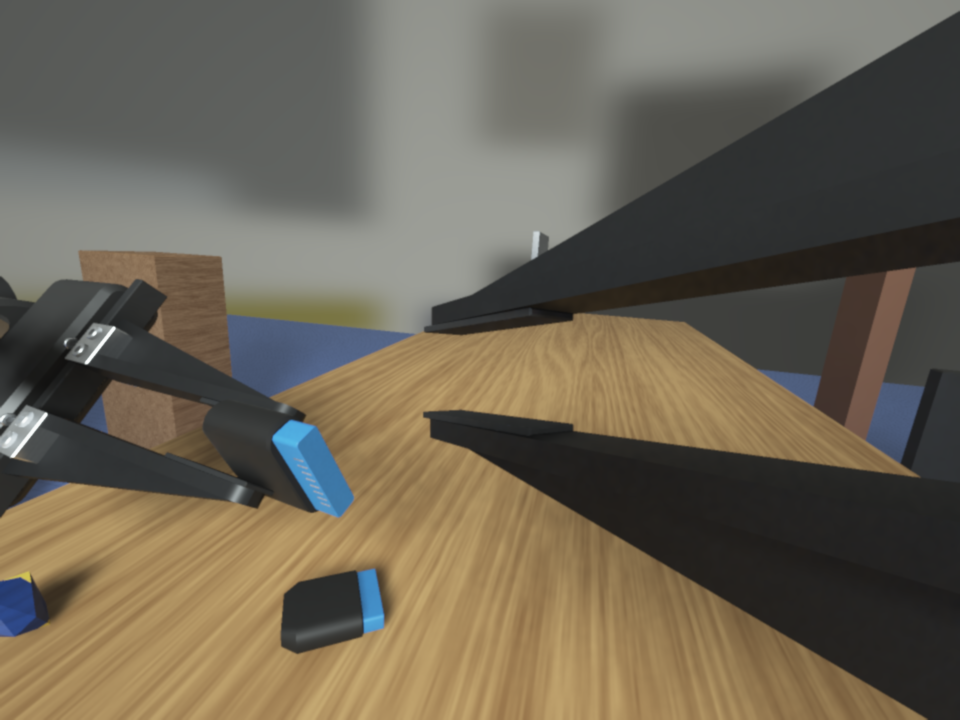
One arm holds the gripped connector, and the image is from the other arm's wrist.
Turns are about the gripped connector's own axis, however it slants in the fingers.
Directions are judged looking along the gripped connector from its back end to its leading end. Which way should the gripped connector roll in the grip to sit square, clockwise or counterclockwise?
clockwise
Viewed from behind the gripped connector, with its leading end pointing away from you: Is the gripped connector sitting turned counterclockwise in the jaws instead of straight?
yes
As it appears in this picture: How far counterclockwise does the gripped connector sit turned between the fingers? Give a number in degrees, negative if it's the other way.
-24.8
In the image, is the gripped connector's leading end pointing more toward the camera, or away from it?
toward
